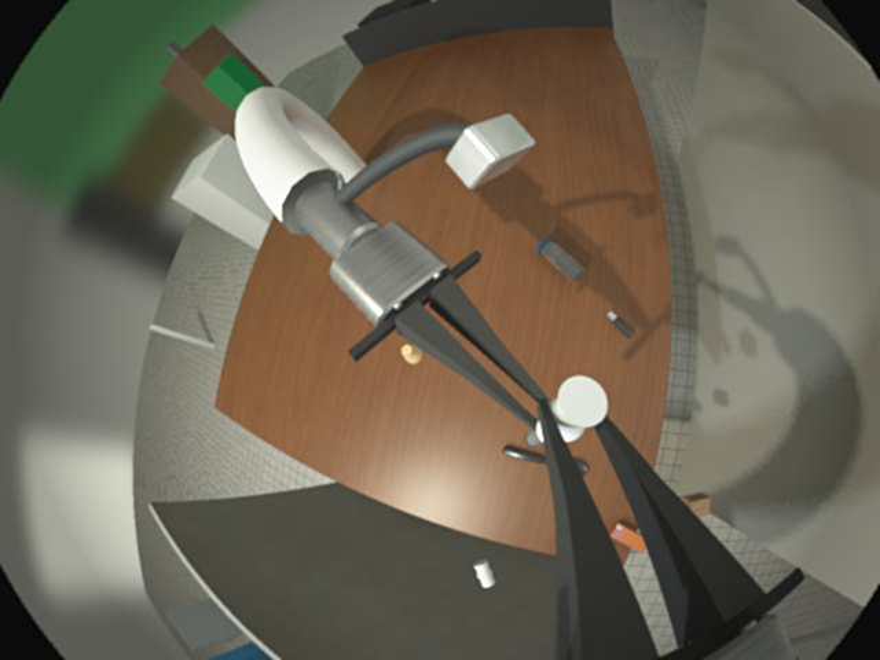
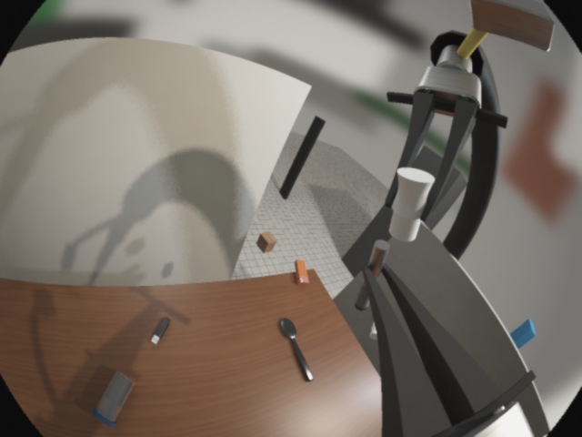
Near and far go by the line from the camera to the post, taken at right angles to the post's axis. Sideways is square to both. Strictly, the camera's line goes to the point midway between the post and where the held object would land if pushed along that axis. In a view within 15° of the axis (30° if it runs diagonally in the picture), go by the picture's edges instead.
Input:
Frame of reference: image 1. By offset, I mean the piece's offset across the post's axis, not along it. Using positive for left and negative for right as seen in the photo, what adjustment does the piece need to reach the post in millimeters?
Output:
-8 mm

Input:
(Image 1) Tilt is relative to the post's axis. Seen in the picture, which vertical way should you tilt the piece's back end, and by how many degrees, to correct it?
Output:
Down, 2°

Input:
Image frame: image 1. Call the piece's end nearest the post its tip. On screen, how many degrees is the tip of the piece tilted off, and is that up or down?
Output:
2°, down

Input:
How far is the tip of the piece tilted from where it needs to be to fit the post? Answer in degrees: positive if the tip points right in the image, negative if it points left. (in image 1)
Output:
-2°

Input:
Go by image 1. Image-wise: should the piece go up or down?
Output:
Up
